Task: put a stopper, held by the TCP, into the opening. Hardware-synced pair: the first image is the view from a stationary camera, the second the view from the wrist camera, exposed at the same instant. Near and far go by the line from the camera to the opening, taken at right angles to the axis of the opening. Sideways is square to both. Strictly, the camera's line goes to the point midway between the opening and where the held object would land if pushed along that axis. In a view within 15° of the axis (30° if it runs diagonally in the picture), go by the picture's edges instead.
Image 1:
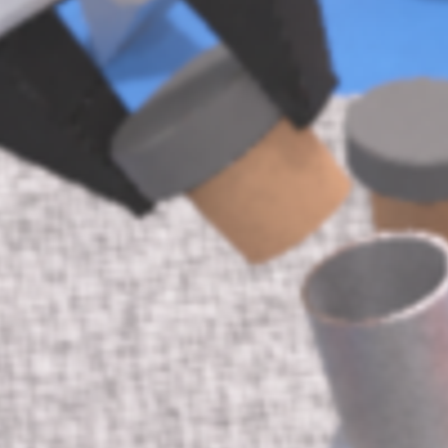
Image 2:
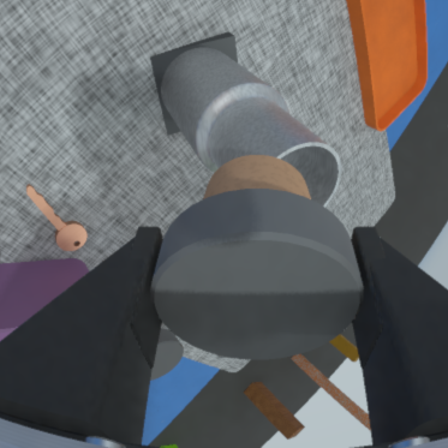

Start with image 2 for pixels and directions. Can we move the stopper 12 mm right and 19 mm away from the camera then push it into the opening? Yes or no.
No. Swing the stopper's back end 21 degrees right and 16 degrees away from the camera, pivoting on its leading end. Then make that move, and slide it straight in.
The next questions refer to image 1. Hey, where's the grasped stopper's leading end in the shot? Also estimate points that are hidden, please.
x=299, y=222
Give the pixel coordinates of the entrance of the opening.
x=378, y=277
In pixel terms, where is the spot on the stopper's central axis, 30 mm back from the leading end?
x=213, y=119
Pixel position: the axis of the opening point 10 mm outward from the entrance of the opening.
x=367, y=240
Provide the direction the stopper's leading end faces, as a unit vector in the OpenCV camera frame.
[0.57, 0.71, 0.41]
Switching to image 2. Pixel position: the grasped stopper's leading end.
x=257, y=198
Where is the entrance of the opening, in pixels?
x=299, y=189
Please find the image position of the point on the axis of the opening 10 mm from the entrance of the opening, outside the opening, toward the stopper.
x=315, y=206
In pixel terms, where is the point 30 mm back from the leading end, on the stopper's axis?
x=257, y=280
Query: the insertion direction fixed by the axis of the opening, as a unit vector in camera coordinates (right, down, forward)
[-0.44, -0.51, 0.74]
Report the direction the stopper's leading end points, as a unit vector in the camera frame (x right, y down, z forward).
[0.00, -0.54, 0.84]
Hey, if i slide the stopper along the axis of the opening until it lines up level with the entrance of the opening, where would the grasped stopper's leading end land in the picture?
x=244, y=182
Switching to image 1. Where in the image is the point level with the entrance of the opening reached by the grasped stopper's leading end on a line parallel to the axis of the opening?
x=308, y=253
